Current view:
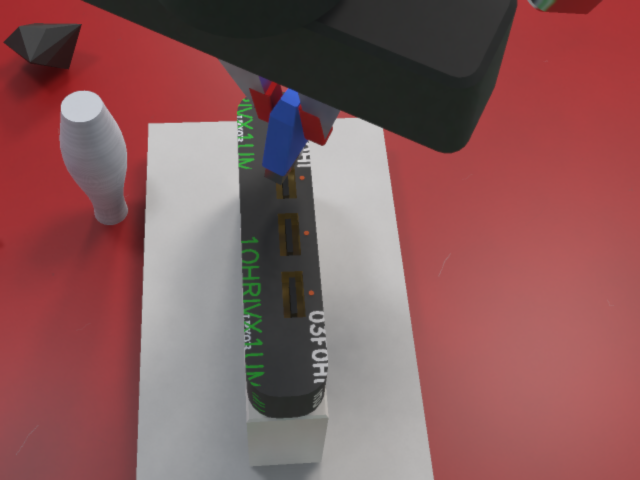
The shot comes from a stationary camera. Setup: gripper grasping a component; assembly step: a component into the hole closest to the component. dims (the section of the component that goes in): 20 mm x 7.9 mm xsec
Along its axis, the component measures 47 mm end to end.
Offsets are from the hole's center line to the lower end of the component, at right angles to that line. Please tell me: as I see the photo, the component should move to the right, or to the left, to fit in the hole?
To the right

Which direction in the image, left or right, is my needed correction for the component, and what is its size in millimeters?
Right, 1 mm

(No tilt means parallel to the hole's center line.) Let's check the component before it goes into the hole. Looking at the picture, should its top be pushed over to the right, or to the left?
Left

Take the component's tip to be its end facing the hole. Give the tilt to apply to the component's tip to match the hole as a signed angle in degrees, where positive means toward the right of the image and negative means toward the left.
+6°

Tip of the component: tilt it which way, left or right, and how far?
6° to the right

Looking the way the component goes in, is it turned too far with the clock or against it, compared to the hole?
With it

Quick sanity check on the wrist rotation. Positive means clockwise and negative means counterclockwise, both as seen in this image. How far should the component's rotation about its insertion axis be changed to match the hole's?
-31°

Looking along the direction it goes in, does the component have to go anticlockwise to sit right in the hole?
Yes
